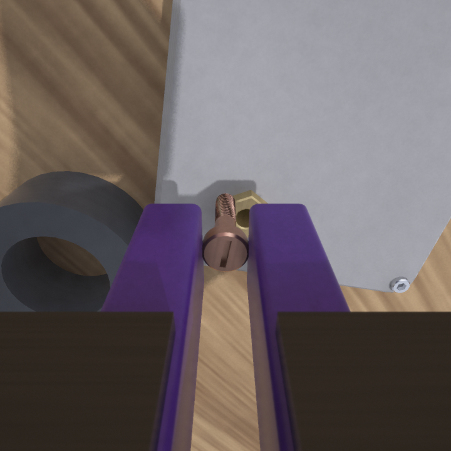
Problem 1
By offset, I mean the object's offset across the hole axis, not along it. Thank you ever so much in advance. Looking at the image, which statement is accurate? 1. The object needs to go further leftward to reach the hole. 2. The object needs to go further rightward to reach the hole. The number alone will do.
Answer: 2
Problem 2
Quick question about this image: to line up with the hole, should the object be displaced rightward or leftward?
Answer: It should be displaced rightward.
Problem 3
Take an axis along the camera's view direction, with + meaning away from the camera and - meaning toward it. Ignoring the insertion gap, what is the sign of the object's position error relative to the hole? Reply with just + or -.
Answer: -
